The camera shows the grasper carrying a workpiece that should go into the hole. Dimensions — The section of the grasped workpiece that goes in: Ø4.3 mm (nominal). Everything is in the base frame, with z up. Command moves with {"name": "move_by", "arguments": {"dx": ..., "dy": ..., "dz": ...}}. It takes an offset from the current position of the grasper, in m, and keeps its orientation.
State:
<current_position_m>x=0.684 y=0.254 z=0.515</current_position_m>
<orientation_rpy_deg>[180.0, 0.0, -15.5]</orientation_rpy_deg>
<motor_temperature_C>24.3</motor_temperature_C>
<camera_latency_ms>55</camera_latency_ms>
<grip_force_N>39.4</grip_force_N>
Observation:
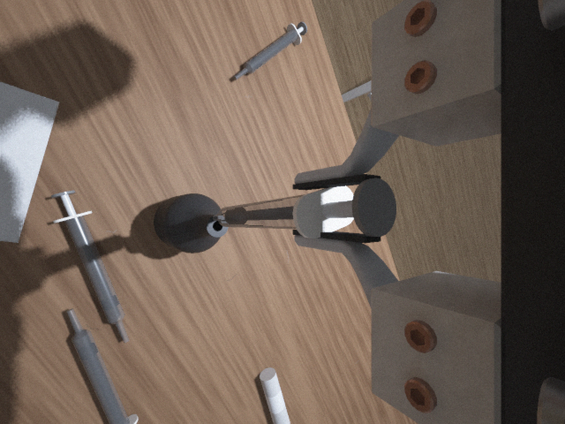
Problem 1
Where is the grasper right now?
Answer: x=0.684 y=0.254 z=0.515
